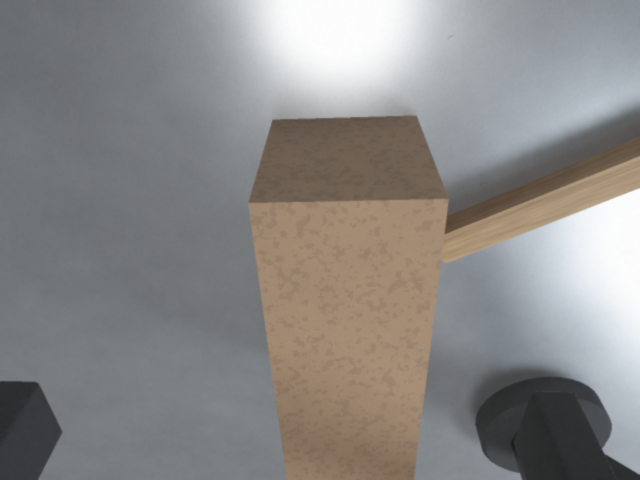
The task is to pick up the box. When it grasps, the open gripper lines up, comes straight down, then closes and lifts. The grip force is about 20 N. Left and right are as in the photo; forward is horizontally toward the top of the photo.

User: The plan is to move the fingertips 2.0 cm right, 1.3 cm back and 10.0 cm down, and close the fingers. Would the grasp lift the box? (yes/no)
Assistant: yes

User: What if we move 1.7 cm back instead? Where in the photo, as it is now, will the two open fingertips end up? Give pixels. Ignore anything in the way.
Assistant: (73, 451) and (505, 461)
